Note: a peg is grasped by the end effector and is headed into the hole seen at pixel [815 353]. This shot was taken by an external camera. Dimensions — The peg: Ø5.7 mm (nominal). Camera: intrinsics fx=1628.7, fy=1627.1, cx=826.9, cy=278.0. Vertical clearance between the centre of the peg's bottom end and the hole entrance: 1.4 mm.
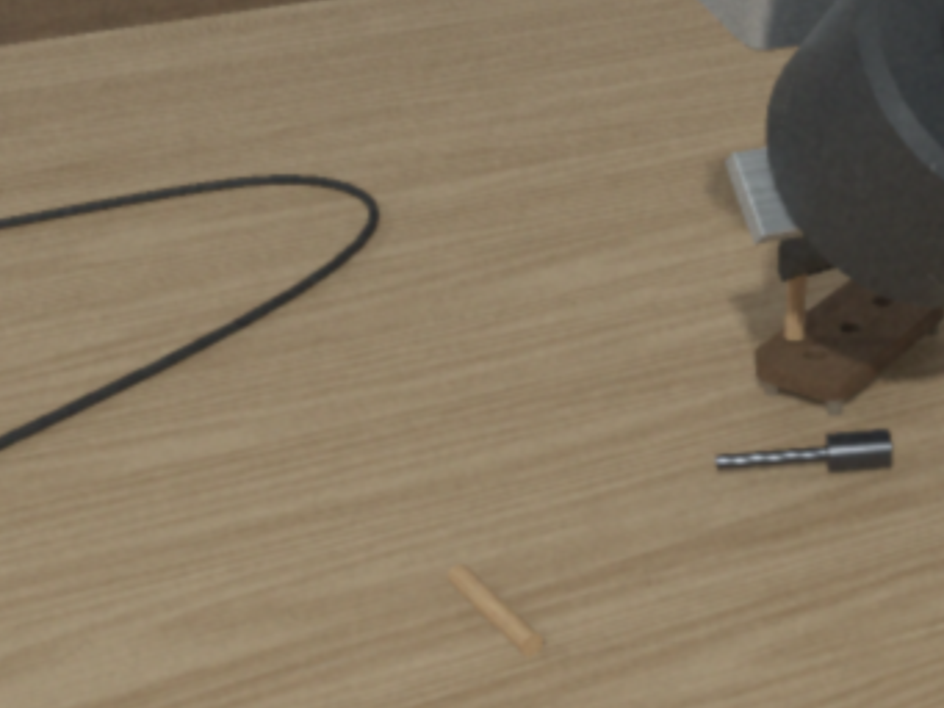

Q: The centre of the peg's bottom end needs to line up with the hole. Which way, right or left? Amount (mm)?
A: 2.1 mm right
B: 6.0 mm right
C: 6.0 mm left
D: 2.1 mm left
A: B
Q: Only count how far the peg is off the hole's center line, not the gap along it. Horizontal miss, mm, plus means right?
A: -6.0 mm
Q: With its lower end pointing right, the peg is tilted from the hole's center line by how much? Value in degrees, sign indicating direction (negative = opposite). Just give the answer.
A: -5
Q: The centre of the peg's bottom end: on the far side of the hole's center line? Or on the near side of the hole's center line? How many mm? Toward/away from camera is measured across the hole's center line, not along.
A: far side, 8.2 mm
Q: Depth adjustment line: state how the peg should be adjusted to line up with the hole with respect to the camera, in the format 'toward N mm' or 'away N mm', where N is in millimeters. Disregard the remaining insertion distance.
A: toward 8.2 mm
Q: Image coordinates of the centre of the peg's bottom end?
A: (794, 336)
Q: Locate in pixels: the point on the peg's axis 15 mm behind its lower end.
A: (796, 289)
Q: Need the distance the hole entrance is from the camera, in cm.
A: 46.9 cm
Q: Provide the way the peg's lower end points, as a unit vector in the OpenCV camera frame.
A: [-0.05, 0.91, 0.40]
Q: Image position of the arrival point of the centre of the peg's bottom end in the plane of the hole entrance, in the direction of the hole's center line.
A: (794, 340)
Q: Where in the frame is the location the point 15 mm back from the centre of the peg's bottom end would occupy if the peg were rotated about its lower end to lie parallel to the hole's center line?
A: (792, 290)
